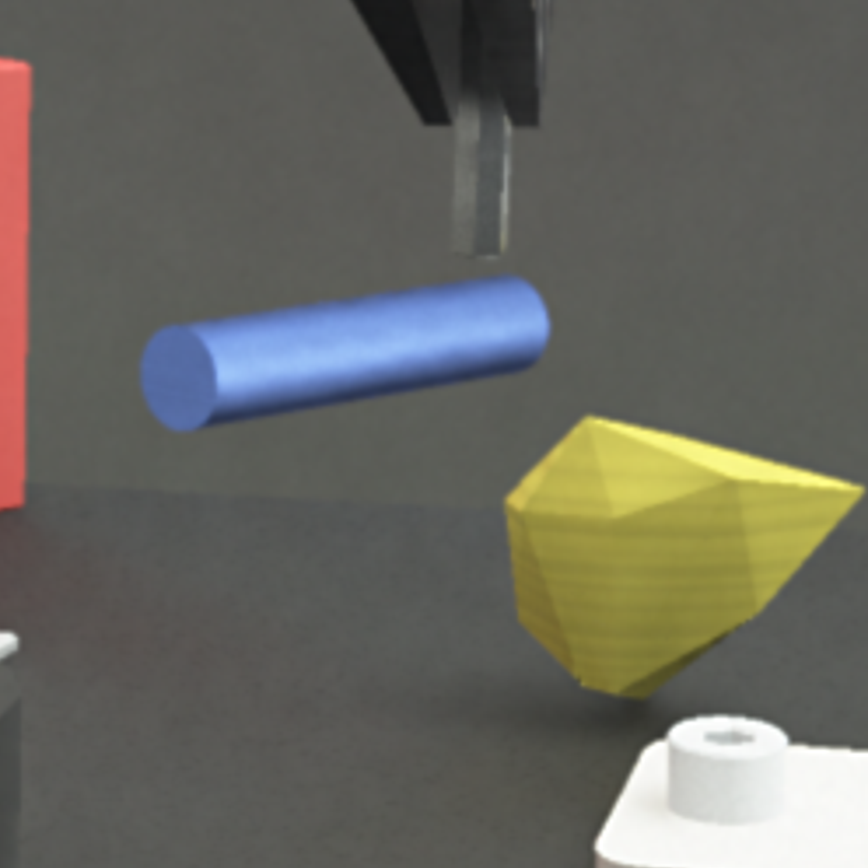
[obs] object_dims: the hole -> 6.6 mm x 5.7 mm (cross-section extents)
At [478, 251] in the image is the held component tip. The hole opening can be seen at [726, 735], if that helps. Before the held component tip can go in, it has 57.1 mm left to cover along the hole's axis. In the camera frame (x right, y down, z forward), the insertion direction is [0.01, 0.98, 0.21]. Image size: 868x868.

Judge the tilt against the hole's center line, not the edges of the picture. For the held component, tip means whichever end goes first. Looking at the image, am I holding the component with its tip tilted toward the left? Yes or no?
Yes
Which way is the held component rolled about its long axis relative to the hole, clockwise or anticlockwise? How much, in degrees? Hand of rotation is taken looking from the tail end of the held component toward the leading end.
Unclear from this view: somewhere between 20 degrees clockwise and 9 degrees anticlockwise. I'd look again from closer, or from another side.
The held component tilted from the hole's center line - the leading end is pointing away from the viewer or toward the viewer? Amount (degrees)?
7 degrees away
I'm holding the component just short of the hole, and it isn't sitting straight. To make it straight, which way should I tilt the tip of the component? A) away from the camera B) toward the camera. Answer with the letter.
B
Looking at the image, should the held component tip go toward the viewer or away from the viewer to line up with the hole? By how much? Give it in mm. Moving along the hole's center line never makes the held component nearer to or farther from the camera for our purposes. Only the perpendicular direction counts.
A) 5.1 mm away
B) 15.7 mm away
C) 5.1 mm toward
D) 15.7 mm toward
B
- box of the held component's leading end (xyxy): [452, 242, 504, 260]
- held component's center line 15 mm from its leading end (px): [484, 114]
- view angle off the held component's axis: 69 degrees
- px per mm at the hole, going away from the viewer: 2.9
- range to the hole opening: 56.2 cm
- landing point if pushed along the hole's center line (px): [472, 774]
